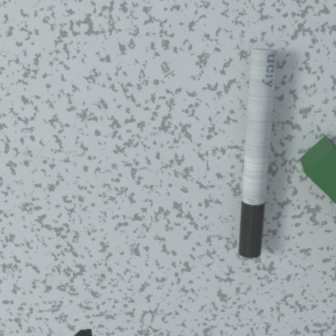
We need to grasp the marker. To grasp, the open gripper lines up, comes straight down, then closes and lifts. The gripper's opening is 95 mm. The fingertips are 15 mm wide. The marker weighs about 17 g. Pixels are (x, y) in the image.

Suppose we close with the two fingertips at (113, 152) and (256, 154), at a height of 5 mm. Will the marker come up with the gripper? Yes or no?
No
